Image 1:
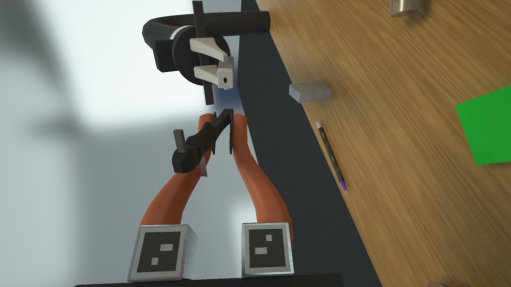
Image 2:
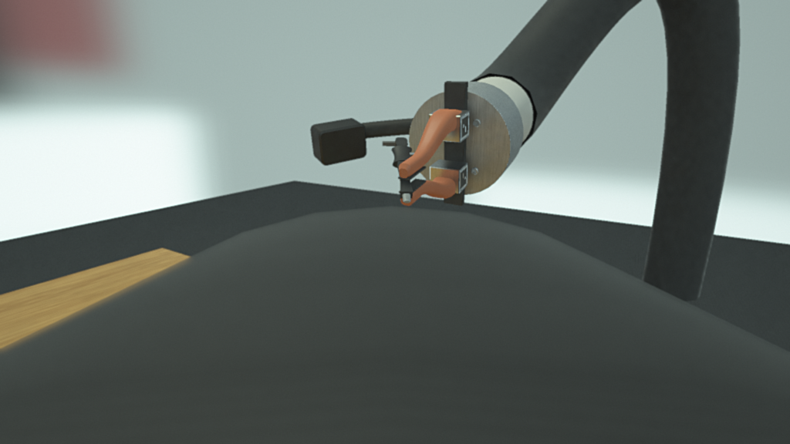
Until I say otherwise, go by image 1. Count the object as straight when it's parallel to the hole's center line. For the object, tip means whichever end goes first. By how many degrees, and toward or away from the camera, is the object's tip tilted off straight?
9.2 degrees, away from the camera.

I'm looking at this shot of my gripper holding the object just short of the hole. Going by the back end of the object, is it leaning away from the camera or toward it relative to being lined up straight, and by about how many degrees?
Toward the camera, 9.2°

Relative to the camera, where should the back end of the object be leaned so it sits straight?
Away from the camera

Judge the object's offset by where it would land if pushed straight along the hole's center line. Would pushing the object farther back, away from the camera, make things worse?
No

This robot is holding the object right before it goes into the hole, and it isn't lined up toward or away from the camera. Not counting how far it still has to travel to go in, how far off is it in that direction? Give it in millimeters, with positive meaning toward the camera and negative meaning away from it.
+6.7 mm

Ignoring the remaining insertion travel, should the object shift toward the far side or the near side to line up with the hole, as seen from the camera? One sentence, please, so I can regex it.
It should shift toward the far side.

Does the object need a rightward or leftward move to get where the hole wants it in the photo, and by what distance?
Leftward, 6.7 mm

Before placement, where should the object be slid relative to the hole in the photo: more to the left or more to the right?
It should be slid more to the left.

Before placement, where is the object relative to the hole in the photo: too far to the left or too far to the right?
It's too far to the right.

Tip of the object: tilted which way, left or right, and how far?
17.2° to the right

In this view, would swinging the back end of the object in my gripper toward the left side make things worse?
Yes

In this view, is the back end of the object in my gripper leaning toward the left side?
Yes
